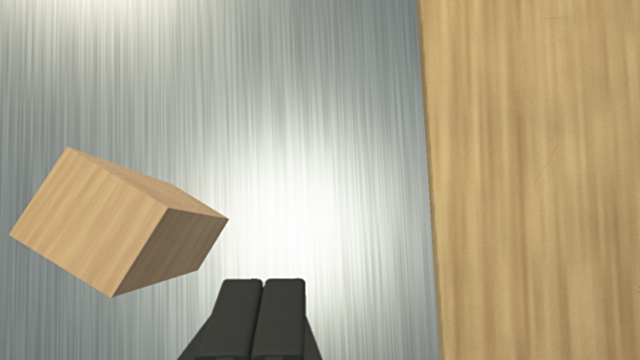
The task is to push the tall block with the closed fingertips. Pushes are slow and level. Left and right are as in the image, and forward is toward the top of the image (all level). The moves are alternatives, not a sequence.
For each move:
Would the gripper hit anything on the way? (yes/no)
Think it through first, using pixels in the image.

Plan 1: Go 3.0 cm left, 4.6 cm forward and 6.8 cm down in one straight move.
Path of the gripper's tip: (264, 298) to (201, 146)
Height above the table: 8.4 cm to 1.6 cm
After 3.6 cm, a finger hits the tall block at (189, 211).
Answer: yes

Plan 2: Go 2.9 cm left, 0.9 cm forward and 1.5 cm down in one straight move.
Path of the gripper's tip: (264, 298) to (155, 255)
Height above the table: 8.4 cm to 6.9 cm
After 2.4 cm, a finger hits the tall block at (148, 252).
Answer: yes
